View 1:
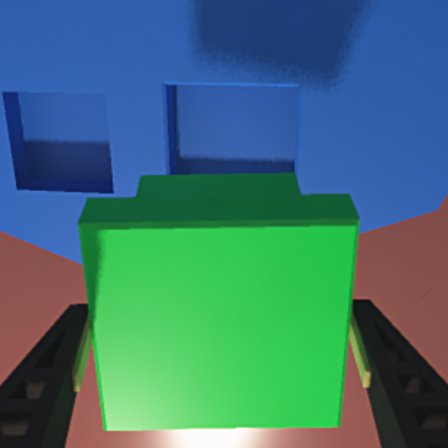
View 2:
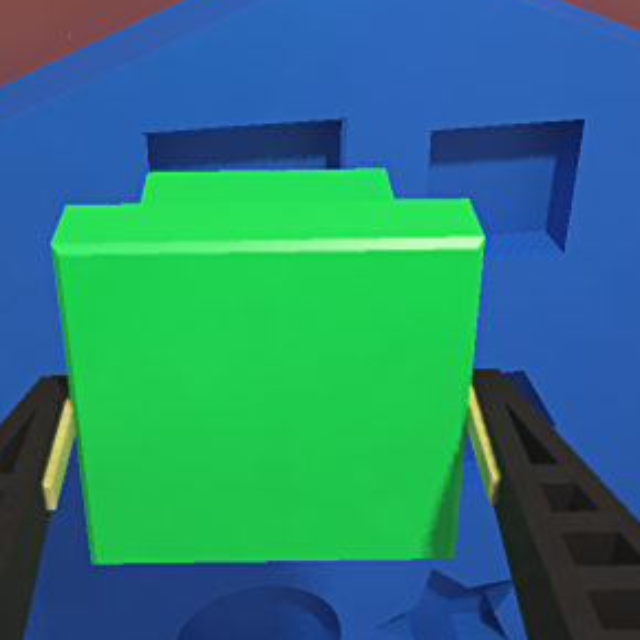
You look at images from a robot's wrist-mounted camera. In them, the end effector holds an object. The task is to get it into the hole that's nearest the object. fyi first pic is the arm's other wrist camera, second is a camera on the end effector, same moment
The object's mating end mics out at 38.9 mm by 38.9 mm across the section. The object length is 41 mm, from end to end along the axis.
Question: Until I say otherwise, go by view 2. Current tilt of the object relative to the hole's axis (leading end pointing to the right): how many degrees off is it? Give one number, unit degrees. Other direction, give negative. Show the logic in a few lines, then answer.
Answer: Leading end at (268, 270)
30 mm back along its center line: (269, 371)
If it were straight, that would be at (298, 377)
The difference has a component of 25.6 px to the left
At about 6.79 px/mm, that's 25.6 / 6.79 = 3.8 mm
Its rear end leans asin(3.8 / 30) = 7° that way, so its leading end points to the right
Final answer: +7
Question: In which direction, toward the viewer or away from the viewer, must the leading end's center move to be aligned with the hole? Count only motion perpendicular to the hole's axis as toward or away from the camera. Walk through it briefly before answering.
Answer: View 2: leading end at (268, 270), hole at (247, 216)
View 1: leading end at (219, 238), hole at (230, 149)
Let g be the gap along the axis, d the offset away from view 2's camera, and s the offset to the right in view 2
s ≈ 1.0 mm
In view 2 it looks 10.0 mm out along the axis: 0.5 g + 0.87 d = 10.0
In view 1 it looks 23.4 mm out along the axis: 0.35 g - 0.81 d + 0.47 s = 23.4
Solving: g = 39.5 mm, d = -11.2 mm
Final answer: Away
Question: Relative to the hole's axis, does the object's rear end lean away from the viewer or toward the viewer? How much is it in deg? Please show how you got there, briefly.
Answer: Leading end at (268, 270)
30 mm back along its center line: (269, 371)
If it were straight, that would be at (298, 377)
The difference has a component of 11.9 px toward the viewer
At about 5.32 px/mm, that's 11.9 / 5.32 = 2.2 mm
Its rear end leans asin(2.2 / 30) = 4° that way, so its leading end points away from the viewer
Final answer: 4° toward
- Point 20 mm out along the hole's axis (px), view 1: (222, 172)
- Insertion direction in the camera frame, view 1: [0.13, -0.41, 0.90]
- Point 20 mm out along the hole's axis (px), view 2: (261, 265)
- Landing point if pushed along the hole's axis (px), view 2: (240, 169)
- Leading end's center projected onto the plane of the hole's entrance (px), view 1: (235, 182)
